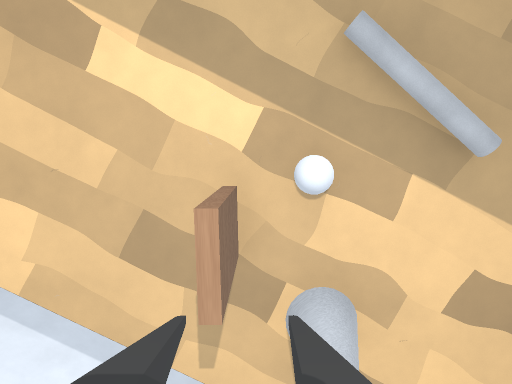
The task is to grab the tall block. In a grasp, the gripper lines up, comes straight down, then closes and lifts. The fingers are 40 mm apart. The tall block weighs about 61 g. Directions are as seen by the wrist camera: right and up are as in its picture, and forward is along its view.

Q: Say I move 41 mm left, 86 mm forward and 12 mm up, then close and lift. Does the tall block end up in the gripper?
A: No.
